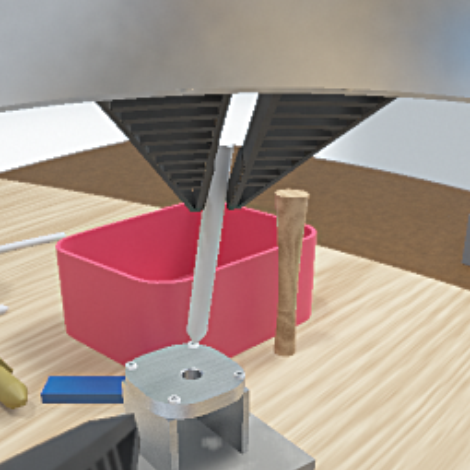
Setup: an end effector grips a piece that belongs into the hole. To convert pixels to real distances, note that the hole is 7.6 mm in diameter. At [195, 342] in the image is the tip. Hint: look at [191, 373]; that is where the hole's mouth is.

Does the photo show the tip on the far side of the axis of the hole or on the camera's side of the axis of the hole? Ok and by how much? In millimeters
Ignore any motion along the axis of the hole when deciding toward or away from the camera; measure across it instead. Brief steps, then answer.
Tip at [195, 342], hole at [191, 373]
Gap along the axis ≈ 11.1 mm
Pushed straight in, it lands at [195, 369]
Its miss has a component of 4.5 px away from the camera
Scale that way ≈ 1.38 px/mm
Offset = 4.5 / 1.38 = 3.3 mm
=> 3.3 mm to the far side

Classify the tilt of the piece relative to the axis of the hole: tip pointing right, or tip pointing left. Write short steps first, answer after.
Tip at [195, 342]
50 mm back along its center line: [213, 206]
If it were straight, that would be at [192, 206]
The difference has a component of 21.8 px right
At about 3.11 px/mm, that's 21.8 / 3.11 = 7.0 mm
Its back end leans asin(7.0 / 50) = 8° that way, so its tip points left
=> left

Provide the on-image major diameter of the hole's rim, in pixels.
21

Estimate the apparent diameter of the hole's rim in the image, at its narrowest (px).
10

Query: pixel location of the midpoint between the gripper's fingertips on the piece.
[214, 201]

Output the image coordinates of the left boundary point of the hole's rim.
[181, 374]

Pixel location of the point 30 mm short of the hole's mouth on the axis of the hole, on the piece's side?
[189, 297]

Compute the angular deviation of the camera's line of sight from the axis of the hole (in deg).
60

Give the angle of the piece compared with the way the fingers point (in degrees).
52
